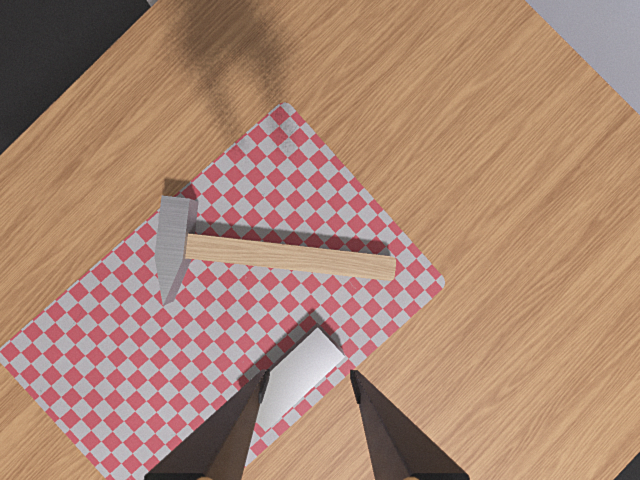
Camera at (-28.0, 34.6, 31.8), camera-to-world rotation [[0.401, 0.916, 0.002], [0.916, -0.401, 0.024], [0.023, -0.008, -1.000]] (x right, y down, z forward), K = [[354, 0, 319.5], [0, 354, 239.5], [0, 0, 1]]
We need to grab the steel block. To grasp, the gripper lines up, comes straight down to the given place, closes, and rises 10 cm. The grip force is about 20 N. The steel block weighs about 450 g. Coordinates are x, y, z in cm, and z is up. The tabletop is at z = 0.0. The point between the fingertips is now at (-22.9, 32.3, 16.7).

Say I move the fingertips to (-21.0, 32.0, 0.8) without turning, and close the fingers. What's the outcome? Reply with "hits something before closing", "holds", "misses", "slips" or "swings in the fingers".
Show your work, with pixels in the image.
Open fingertips: (297, 327) and (336, 327)
Their height above the table: 0.8 cm
Way in: clear.
The fingers overlap it by 1.1 cm from their tips.
They meet a corner or a slope.
That's too steep for friction to hold.
Answer: slips
